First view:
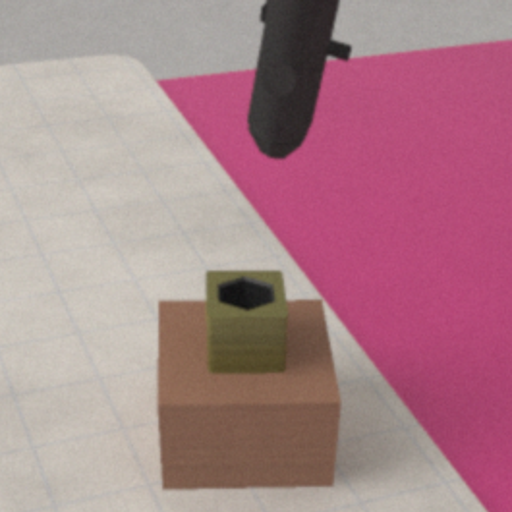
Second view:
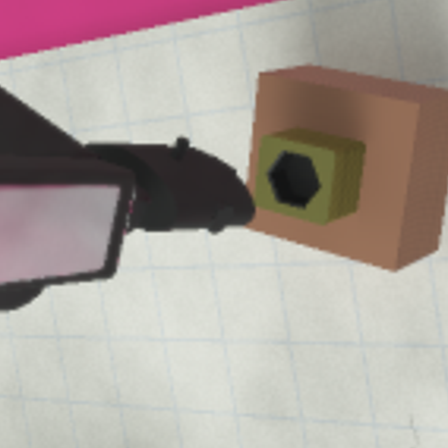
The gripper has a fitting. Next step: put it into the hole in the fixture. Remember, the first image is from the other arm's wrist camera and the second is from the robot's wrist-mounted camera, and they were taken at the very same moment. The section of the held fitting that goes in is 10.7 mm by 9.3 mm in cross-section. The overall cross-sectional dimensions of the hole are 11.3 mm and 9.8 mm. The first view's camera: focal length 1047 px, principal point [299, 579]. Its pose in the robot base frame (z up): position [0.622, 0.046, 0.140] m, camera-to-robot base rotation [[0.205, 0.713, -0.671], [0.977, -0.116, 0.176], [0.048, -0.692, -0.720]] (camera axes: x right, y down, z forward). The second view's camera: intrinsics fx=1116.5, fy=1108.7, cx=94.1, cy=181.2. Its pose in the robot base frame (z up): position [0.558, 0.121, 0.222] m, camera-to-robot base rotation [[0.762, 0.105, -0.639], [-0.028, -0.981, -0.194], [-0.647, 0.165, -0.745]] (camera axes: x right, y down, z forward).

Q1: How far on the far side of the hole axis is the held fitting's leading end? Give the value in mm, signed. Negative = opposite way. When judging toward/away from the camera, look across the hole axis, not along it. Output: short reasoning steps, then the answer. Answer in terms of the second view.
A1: The second view: tip at [225, 185], hole at [293, 179]
The first view: tip at [273, 153], hole at [246, 293]
Let g be the gap along the axis, d the offset away from the second view's camera, and s the offset downward in the second view
s ≈ -2.7 mm
In the second view it looks 11.5 mm out along the axis: 0.53 g + 0.85 d + 0.01 s = 11.5
In the first view it looks 23.0 mm out along the axis: 0.86 g + 0.44 d - 0.26 s = 23.0
Solving: g = 27.9 mm, d = -3.8 mm
=> -3.8
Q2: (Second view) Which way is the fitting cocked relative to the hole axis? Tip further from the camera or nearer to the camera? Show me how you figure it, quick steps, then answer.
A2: If it were straight, the fitting would be seen about 36° from end-on
It's seen about 32° from end-on
Its rear end leans 36 - 32 = 4° nearer to the camera, so its tip points further from the camera
=> further
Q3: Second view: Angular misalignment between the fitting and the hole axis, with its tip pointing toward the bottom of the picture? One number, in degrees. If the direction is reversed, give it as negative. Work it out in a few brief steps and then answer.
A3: Tip at [225, 185]
20 mm back along its center line: [158, 185]
If it were straight, that would be at [155, 206]
The difference has a component of 18.6 px toward the top of the picture
At about 6.16 px/mm, that's 18.6 / 6.16 = 3.0 mm
Its rear end leans asin(3.0 / 20) = 9° that way, so its tip points toward the bottom of the picture
=> 9
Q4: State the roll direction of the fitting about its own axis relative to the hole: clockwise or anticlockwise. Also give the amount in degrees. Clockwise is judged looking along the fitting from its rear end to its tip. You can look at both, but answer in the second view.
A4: 17° clockwise
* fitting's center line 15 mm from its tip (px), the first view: [292, 62]
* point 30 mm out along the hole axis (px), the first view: [247, 135]
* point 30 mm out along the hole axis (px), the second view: [205, 207]
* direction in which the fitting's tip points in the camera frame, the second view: [0.63, 0.00, 0.78]
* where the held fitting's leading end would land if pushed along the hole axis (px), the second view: [306, 161]
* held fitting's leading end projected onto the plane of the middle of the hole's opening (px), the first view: [269, 299]
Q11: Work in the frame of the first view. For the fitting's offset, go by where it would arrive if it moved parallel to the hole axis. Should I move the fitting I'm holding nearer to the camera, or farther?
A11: I should move it farther.
